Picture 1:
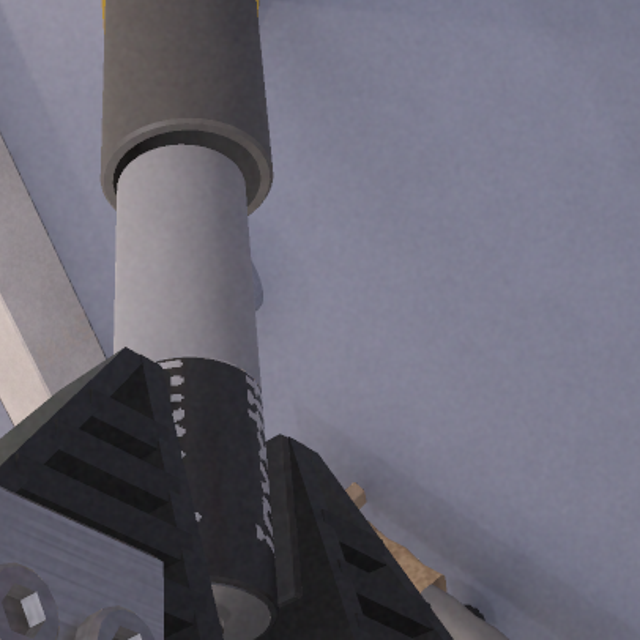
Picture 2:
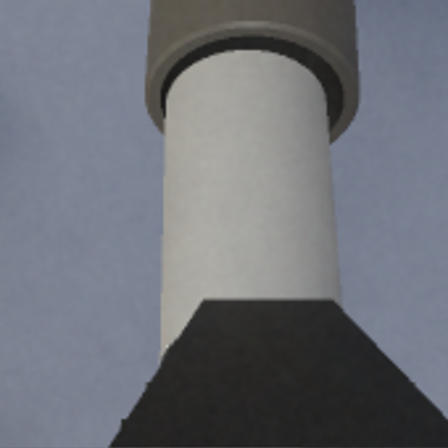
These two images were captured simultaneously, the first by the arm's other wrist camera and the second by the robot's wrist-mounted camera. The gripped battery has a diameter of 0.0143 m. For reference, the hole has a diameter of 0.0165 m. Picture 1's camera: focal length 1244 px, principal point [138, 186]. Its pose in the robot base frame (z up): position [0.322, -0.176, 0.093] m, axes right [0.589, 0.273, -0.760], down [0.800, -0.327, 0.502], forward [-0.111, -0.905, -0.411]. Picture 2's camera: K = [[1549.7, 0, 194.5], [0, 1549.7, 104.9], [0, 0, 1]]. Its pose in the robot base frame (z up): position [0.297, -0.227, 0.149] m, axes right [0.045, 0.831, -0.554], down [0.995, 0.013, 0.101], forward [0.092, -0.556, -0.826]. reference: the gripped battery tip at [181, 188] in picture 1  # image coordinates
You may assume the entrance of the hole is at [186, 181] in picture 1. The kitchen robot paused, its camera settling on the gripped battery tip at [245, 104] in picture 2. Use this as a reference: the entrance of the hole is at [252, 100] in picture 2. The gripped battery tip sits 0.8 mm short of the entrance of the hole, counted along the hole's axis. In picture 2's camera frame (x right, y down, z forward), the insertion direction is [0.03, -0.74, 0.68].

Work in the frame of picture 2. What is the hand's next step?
It's lined up and straight, so push it straight in.
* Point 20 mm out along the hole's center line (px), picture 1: [191, 328]
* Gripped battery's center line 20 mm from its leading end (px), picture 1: [185, 331]
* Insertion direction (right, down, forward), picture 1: [0.00, -0.74, 0.67]
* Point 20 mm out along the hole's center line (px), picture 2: [251, 282]
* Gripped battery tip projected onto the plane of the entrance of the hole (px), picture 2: [245, 98]
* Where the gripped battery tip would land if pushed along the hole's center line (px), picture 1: [181, 182]
